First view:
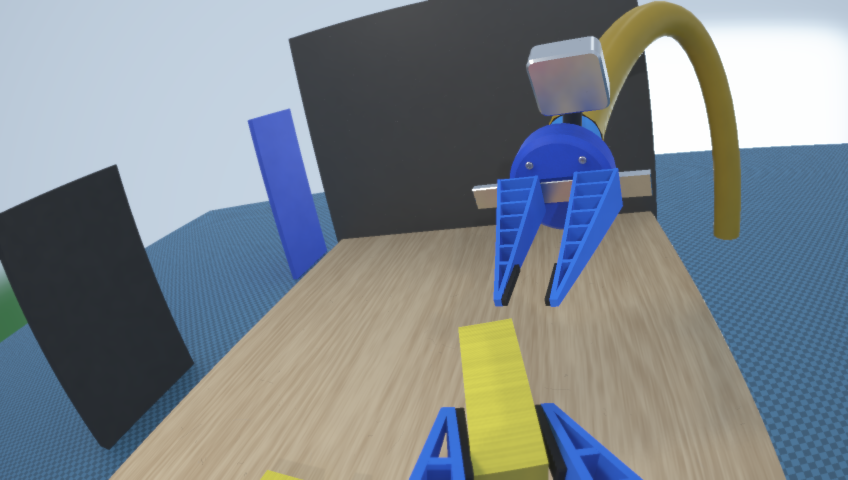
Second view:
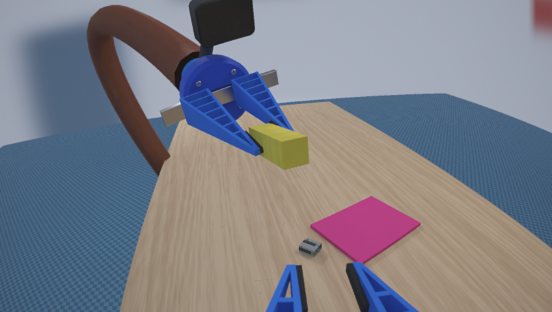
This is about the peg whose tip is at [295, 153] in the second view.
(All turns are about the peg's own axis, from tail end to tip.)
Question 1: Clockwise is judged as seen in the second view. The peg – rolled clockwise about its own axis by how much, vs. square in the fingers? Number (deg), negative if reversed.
11
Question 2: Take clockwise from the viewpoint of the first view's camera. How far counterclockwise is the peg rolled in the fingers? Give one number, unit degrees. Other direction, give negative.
11
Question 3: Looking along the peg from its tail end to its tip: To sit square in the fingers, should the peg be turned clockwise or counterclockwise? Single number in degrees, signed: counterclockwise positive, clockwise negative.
-11
